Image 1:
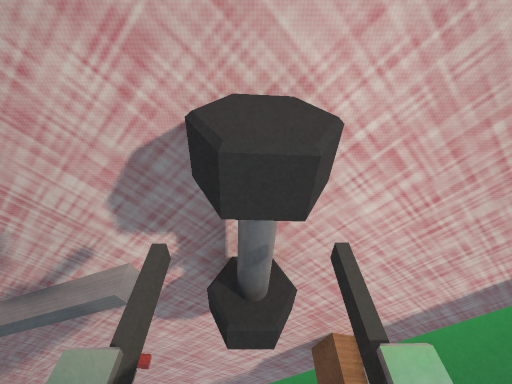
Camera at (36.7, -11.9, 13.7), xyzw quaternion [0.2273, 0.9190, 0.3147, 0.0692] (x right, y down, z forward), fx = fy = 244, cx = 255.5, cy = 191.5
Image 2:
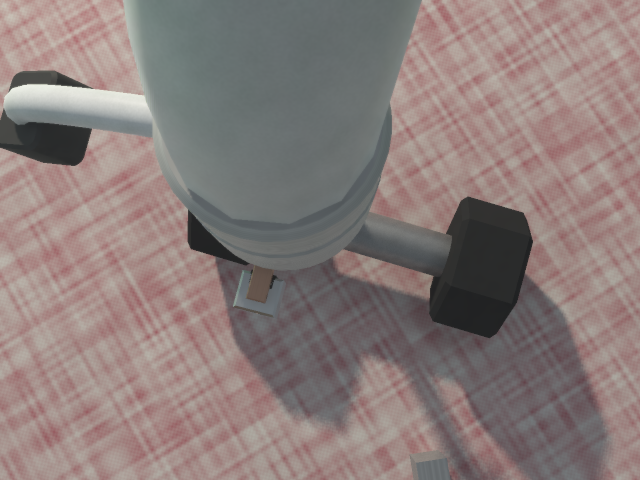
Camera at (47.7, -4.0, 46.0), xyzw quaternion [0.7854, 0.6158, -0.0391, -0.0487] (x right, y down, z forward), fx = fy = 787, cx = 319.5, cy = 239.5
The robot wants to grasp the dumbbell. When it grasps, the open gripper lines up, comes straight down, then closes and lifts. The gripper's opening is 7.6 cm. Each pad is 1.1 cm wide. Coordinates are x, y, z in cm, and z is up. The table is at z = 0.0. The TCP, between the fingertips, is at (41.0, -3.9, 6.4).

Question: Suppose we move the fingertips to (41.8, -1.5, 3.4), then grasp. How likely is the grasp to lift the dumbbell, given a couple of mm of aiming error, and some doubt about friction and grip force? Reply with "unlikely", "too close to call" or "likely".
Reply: too close to call

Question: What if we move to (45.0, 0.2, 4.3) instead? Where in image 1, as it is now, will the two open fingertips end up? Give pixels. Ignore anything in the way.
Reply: (171, 278) and (284, 278)

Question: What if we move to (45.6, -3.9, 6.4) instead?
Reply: (98, 278) and (247, 277)
